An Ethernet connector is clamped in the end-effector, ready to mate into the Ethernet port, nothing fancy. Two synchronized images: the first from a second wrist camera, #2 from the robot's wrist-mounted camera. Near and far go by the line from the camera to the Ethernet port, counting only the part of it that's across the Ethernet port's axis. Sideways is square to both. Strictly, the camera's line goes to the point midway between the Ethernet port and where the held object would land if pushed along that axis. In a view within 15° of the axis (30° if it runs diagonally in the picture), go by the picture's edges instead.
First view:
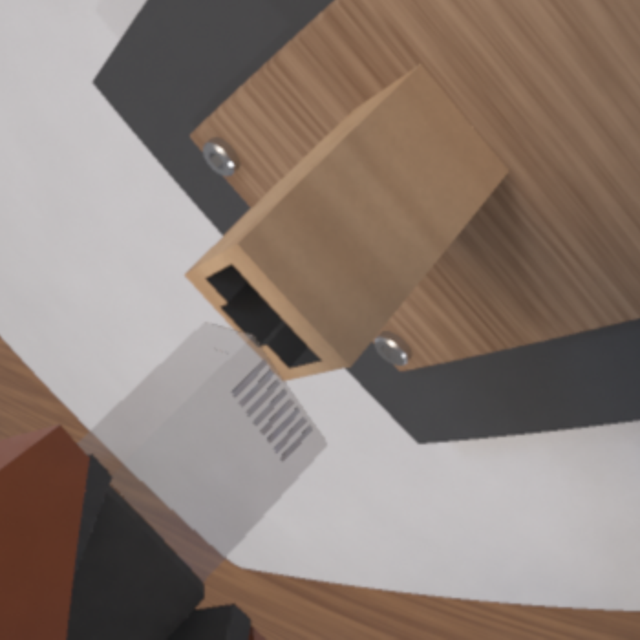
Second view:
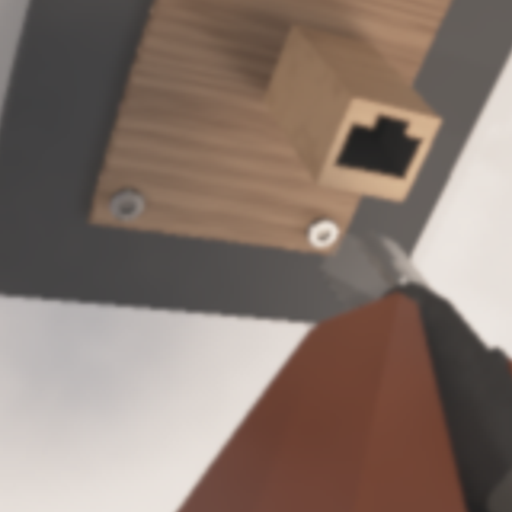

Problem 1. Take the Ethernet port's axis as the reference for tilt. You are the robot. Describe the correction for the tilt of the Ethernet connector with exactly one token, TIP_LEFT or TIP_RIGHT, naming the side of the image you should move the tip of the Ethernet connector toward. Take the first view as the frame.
TIP_LEFT
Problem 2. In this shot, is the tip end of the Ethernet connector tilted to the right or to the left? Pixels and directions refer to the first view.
It's tilted to the right.
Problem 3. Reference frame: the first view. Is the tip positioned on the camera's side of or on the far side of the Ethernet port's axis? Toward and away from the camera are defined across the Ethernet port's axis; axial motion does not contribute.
Camera's side
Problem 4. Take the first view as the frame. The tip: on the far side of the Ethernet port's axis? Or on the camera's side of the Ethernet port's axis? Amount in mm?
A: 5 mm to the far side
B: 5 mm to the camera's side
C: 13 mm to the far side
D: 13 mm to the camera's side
D
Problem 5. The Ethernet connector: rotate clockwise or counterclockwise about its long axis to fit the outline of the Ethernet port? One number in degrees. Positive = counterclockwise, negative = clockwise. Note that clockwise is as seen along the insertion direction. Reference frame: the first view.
19.9
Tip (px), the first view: (267, 382)
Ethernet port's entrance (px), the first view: (261, 319)
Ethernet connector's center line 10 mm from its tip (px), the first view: (179, 473)
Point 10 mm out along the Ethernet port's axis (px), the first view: (193, 393)
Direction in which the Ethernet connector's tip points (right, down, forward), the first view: [0.56, -0.56, 0.61]
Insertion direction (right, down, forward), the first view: [0.51, -0.57, 0.64]
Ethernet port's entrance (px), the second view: (379, 151)
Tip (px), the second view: (359, 264)
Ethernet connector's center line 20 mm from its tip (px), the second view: (421, 346)
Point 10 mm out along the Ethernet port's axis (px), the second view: (405, 186)
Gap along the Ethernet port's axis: 9 mm
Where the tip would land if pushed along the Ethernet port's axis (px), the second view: (338, 230)
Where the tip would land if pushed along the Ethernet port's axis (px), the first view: (337, 301)
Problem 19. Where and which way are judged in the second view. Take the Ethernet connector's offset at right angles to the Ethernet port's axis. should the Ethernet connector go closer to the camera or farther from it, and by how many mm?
closer to the camera, 8 mm
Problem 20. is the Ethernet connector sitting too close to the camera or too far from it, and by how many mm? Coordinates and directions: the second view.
too far from the camera, 8 mm
